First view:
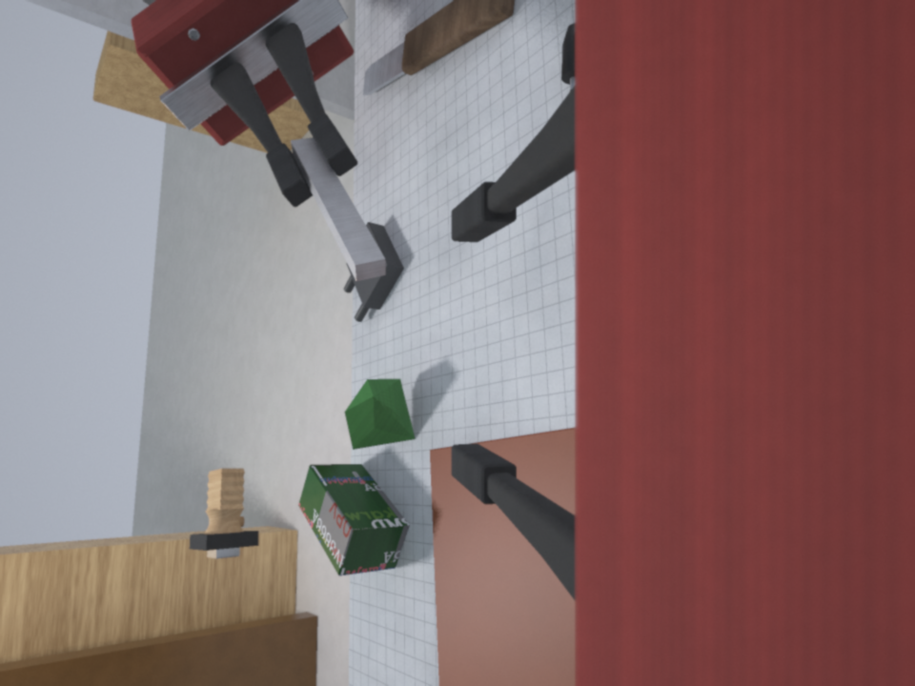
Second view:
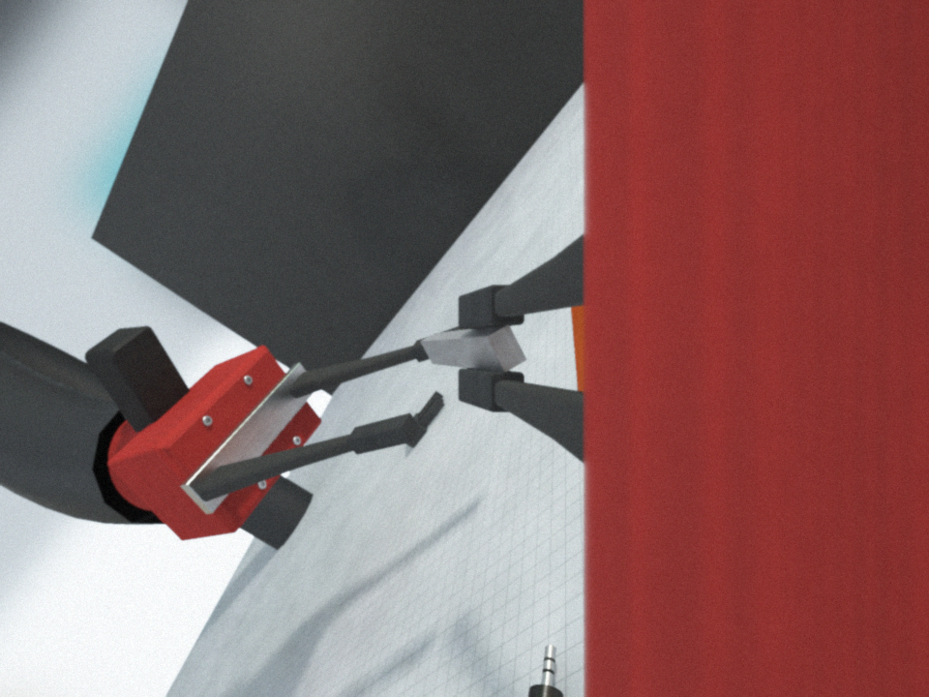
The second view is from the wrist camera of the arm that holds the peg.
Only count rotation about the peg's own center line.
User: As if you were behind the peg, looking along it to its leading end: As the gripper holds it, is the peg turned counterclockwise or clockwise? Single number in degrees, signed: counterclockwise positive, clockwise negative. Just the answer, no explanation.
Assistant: +29
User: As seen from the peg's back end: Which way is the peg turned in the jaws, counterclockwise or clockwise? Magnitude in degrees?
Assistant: counterclockwise, 29 degrees
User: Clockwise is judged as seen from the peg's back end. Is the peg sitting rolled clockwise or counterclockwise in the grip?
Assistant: counterclockwise
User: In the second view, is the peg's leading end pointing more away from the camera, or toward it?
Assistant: away
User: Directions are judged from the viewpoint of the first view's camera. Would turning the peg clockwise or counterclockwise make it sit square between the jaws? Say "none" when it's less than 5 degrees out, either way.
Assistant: counterclockwise
